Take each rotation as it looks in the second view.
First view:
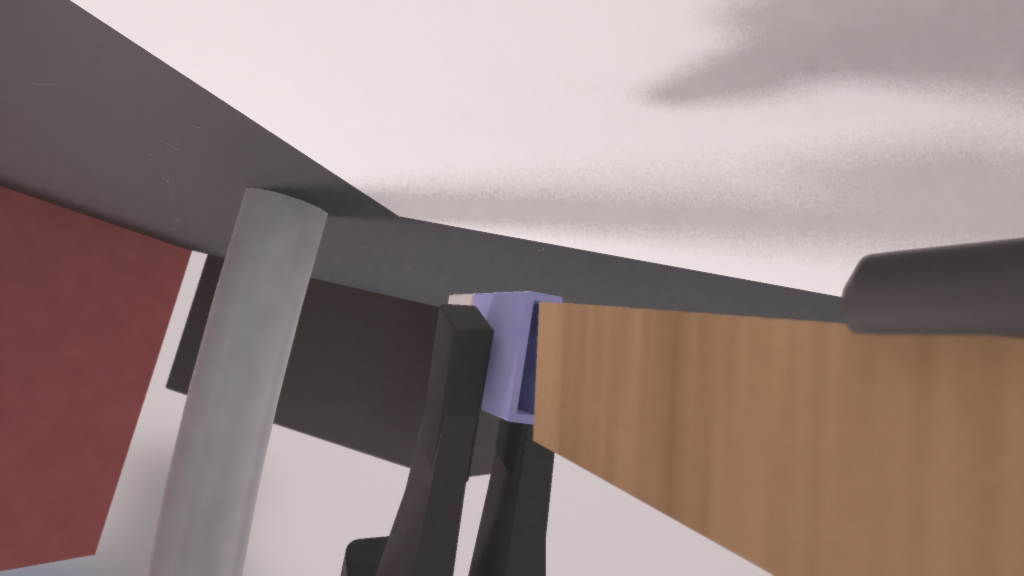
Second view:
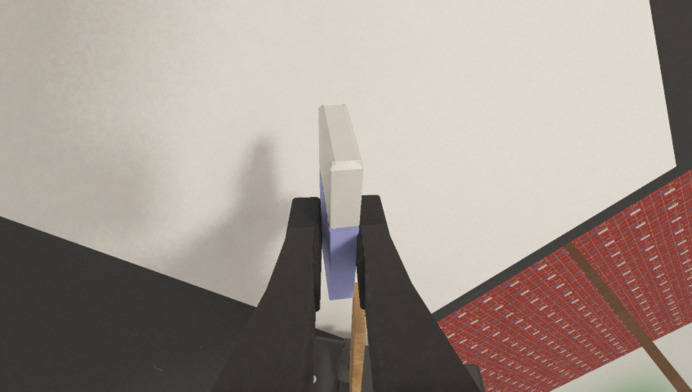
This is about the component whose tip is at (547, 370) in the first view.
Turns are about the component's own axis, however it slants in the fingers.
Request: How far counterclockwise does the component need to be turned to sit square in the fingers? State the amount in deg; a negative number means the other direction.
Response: -9
